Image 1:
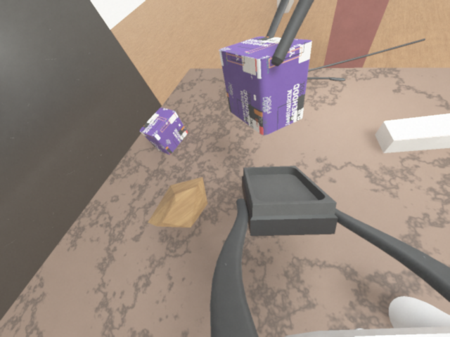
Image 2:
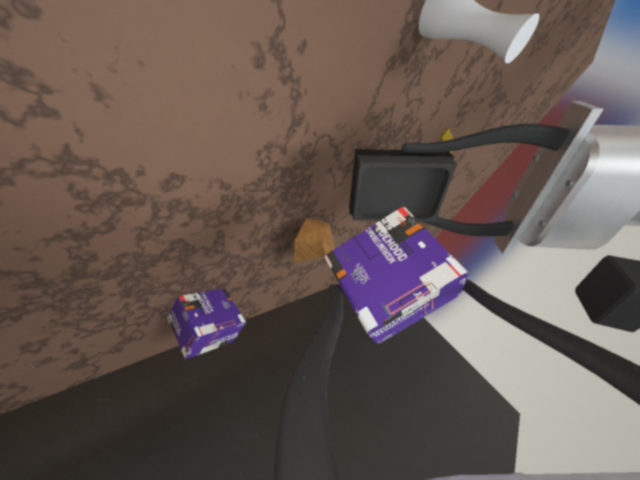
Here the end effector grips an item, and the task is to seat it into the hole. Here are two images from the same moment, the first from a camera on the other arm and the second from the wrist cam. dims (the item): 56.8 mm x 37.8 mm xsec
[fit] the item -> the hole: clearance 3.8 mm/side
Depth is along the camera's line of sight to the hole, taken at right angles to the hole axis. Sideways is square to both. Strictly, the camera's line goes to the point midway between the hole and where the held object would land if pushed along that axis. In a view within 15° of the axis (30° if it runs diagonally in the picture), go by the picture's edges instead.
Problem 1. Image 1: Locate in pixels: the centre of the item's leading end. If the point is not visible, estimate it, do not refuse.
(262, 113)
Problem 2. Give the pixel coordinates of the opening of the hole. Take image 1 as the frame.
(279, 180)
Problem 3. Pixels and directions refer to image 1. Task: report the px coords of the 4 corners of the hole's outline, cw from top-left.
(246, 168), (293, 166), (330, 200), (256, 202)
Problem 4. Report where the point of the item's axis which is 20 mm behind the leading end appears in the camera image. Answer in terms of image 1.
(261, 90)
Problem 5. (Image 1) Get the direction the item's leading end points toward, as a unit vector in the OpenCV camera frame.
[0.18, 0.71, 0.68]
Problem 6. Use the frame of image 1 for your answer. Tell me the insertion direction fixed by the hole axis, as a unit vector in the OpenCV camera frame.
[0.04, 0.94, 0.33]
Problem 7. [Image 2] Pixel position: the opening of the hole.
(401, 194)
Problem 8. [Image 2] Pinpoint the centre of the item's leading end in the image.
(369, 245)
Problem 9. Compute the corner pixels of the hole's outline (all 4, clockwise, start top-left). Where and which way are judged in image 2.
(363, 166), (452, 168), (433, 219), (356, 218)
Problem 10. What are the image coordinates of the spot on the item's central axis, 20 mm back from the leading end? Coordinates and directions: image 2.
(387, 269)
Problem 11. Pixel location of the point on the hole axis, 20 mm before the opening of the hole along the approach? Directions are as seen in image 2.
(407, 209)
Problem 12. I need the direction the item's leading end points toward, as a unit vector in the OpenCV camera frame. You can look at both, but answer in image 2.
[-0.40, -0.70, 0.59]
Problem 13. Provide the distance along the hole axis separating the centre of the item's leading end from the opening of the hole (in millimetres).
50.0
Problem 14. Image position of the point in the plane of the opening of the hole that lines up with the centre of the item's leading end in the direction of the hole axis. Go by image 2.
(360, 204)
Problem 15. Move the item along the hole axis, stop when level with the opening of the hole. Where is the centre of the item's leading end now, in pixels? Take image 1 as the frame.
(261, 168)
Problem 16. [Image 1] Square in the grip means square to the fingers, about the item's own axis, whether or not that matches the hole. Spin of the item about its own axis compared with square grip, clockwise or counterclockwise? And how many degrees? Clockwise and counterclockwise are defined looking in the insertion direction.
19 degrees counterclockwise
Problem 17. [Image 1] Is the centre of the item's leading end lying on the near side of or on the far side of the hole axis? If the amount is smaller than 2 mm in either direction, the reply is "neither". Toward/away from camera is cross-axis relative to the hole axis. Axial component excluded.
far side
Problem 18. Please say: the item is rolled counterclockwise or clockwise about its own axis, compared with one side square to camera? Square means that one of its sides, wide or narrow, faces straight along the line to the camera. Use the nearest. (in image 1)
counterclockwise
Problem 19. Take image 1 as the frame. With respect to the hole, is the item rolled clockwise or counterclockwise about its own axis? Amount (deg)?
25 degrees counterclockwise
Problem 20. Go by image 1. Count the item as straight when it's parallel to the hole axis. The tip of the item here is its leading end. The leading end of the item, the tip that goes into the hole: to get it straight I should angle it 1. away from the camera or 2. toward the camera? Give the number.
2
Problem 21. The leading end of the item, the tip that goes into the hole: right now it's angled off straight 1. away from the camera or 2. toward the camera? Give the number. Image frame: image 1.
1
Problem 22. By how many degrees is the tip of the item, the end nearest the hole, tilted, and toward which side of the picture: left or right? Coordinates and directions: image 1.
2° to the right
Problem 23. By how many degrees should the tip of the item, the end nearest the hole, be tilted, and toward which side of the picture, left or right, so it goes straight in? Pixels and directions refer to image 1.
2° to the left
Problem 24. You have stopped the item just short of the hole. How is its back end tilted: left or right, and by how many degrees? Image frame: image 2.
Right, 18°
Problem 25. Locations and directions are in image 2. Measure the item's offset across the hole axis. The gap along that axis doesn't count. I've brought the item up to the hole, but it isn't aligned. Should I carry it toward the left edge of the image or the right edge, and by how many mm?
The right edge, 31.2 mm
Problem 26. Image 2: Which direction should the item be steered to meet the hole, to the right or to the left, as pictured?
It should be steered to the right.
